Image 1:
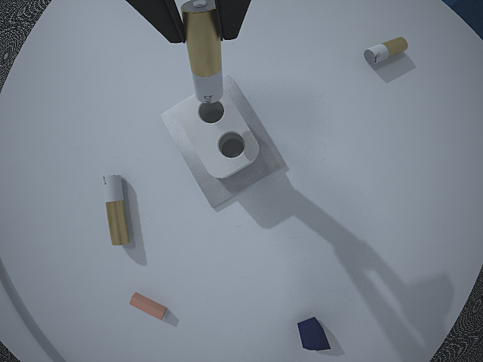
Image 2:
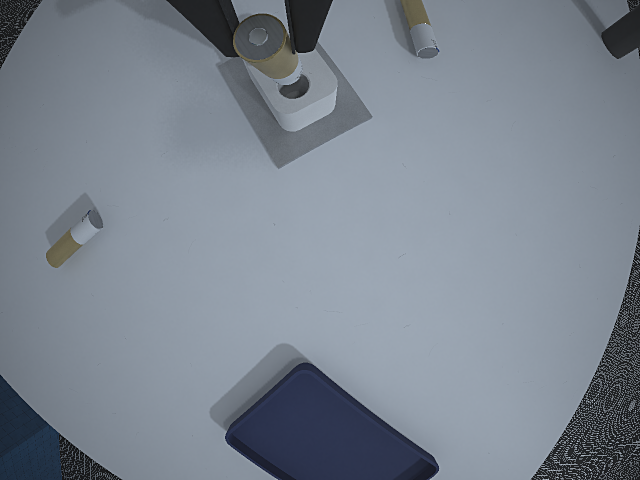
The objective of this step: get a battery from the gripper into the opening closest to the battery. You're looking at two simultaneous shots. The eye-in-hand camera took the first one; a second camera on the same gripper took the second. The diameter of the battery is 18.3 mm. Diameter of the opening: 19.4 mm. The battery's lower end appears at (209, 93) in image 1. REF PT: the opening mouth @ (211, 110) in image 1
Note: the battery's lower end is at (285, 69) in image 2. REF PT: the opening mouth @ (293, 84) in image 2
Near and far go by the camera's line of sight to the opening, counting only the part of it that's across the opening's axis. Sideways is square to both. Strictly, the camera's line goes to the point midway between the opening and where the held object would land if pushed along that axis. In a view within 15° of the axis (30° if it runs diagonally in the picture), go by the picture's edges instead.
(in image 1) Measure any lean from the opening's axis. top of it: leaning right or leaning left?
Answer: right
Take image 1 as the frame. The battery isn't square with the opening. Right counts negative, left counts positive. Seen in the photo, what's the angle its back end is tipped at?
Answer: -9°
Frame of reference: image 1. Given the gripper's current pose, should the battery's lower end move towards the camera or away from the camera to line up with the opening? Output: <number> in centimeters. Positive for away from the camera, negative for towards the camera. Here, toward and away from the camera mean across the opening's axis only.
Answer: -0.3
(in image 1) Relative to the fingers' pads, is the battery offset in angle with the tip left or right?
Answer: left
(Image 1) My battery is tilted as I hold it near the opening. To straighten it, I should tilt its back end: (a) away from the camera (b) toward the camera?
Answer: b
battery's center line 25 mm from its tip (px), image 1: (206, 65)
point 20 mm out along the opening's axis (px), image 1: (207, 102)
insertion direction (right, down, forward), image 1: [0.00, 0.00, 1.00]
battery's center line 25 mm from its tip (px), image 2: (278, 59)
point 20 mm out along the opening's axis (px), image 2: (290, 67)
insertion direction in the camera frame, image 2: [0.00, 0.00, 1.00]
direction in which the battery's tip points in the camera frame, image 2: [0.03, -0.37, 0.93]
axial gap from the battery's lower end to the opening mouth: 2.5 cm
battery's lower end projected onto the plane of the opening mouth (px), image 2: (290, 90)
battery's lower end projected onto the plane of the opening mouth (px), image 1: (213, 105)
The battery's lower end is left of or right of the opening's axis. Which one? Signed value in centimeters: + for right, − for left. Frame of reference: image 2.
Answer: -0.3
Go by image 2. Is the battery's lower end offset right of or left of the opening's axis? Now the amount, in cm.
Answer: 0.3 cm left
